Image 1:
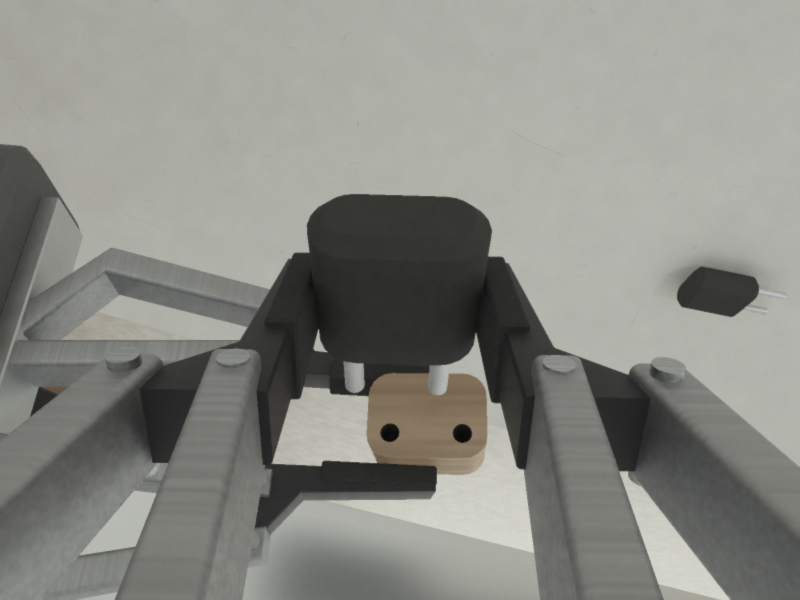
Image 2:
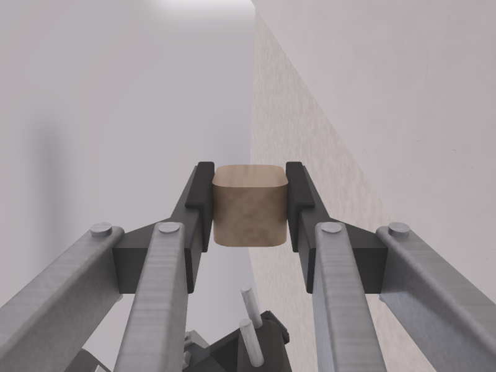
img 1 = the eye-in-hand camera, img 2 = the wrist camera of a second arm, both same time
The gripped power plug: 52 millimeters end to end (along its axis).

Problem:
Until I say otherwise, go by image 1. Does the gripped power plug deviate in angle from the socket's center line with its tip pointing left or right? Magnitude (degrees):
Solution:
Left, 8°
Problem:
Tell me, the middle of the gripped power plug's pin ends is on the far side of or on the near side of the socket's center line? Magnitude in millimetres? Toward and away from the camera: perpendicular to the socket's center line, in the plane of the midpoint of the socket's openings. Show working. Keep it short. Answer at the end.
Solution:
Image 1: tip at (396, 387), socket at (425, 433)
Image 2: tip at (245, 304), socket at (235, 228)
Let g be the gap along the axis, d the offset away from image 1's camera, and s the offset to the right in image 1
s ≈ -5.0 mm
In image 1 it looks 11.2 mm out along the axis: 0.28 g + 0.96 d + 0.05 s = 11.2
In image 2 it looks 25.8 mm out along the axis: 0.94 g + 0.09 d - 0.34 s = 25.8
Solving: g = 25.2 mm, d = 4.6 mm
=> Far side, 4.6 mm
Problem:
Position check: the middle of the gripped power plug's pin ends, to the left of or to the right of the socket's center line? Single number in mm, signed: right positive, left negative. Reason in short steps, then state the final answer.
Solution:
Tip at (396, 387), socket at (425, 433)
Gap along the axis ≈ 25.3 mm
Pushed straight in, it lands at (404, 419)
Its miss has a component of 19.0 px left
Scale that way ≈ 3.8 px/mm
Offset = 19.0 / 3.8 = 5.0 mm
=> -5.0
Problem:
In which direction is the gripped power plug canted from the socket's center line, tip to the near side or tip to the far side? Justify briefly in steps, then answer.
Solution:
Tip at (396, 387)
50 mm back along its center line: (399, 223)
If it were straight, that would be at (371, 282)
The difference has a component of 57.9 px to the far side
At about 5.07 px/mm, that's 57.9 / 5.07 = 11.4 mm
Its back end leans asin(11.4 / 50) = 13° that way, so its tip points to the near side
=> Near side
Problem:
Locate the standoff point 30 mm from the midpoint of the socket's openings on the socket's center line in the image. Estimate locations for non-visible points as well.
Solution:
(420, 395)
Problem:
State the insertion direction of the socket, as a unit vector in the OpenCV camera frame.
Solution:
[0.07, 0.45, 0.89]
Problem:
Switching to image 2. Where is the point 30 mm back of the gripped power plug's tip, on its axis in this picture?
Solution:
(266, 370)
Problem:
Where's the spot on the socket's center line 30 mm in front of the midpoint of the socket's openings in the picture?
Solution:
(236, 307)
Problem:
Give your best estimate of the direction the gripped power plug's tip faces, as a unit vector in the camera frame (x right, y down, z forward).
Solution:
[-0.25, -0.91, -0.34]
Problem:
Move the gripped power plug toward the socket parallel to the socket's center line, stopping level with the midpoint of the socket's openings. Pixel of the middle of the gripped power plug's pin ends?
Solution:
(245, 235)
